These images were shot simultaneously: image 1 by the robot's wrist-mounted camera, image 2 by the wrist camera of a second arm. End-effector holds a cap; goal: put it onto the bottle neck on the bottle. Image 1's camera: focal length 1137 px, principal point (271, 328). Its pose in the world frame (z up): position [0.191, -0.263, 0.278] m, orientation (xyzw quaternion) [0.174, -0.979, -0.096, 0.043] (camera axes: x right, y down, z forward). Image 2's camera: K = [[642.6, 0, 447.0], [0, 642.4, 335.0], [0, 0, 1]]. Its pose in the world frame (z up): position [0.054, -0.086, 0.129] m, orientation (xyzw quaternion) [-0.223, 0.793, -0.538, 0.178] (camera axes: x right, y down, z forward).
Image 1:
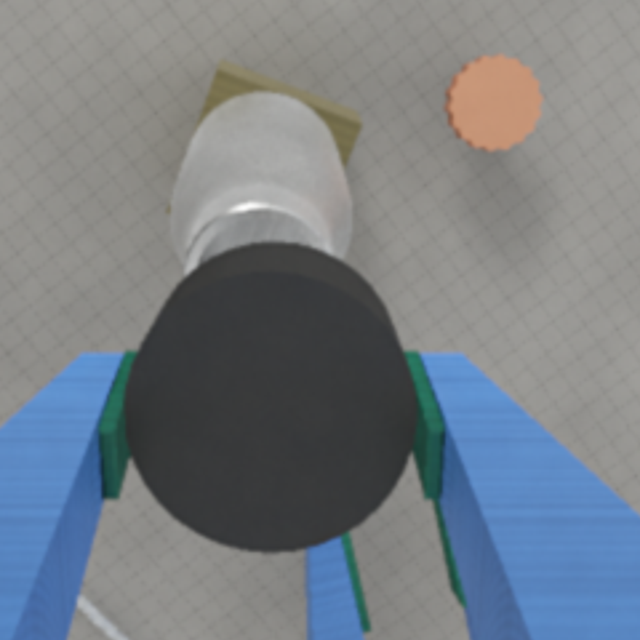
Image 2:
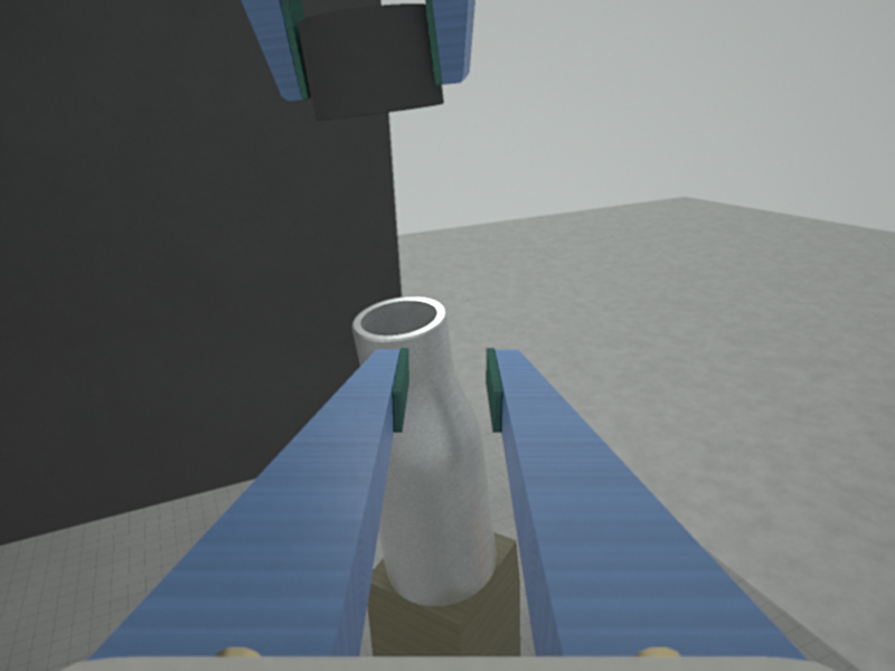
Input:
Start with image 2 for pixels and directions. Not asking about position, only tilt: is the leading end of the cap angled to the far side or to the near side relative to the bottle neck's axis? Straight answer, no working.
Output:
near side
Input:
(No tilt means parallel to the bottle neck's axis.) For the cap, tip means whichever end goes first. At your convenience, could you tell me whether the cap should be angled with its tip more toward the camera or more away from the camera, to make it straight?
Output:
Away
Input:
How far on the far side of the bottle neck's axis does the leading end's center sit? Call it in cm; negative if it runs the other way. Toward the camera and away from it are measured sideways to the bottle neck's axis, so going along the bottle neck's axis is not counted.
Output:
+0.5
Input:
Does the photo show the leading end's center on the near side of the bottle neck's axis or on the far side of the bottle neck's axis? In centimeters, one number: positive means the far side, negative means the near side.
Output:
+0.5
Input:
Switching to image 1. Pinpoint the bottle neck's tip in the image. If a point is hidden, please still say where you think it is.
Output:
(259, 279)
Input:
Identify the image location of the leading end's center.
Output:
(274, 365)
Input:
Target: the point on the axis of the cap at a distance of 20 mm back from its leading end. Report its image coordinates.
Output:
(270, 407)
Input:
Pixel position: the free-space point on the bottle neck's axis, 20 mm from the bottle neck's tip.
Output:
(257, 313)
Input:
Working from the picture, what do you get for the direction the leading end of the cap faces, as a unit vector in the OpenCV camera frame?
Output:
[0.02, -0.22, 0.97]
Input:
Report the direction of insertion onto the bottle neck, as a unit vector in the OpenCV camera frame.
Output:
[0.00, -0.33, 0.94]
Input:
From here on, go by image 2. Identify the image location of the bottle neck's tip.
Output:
(399, 317)
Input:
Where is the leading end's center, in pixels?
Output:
(380, 112)
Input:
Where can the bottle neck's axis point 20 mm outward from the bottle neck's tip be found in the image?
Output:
(388, 256)
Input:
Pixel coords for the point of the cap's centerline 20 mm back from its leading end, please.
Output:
(368, 31)
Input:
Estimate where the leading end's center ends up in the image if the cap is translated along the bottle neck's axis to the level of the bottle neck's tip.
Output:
(412, 308)
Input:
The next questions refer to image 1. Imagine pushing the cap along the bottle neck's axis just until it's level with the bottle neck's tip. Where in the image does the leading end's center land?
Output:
(273, 250)
